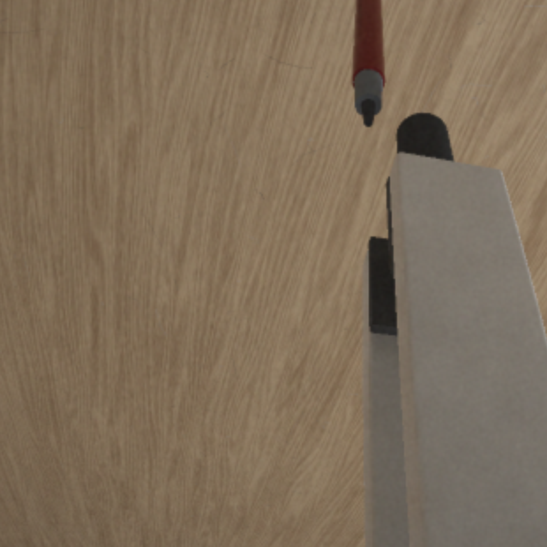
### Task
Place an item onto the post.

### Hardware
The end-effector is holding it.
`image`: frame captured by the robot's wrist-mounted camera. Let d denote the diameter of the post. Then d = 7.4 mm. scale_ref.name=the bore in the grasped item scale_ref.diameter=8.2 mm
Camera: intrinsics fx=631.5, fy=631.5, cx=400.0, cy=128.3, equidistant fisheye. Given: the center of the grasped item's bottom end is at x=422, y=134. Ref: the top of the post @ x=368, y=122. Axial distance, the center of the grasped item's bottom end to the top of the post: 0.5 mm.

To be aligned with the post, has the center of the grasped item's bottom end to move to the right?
No
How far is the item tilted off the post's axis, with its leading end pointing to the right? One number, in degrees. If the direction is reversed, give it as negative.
+0.1
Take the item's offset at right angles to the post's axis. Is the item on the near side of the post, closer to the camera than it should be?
No
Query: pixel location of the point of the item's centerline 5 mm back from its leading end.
x=423, y=145
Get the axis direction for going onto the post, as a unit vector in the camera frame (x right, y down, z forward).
[-0.04, -0.54, 0.84]
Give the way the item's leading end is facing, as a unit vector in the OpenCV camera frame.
[-0.04, -0.48, 0.87]
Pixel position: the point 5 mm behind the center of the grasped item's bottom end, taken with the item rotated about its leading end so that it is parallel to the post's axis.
x=423, y=146
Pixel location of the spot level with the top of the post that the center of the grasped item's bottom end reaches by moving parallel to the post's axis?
x=422, y=133
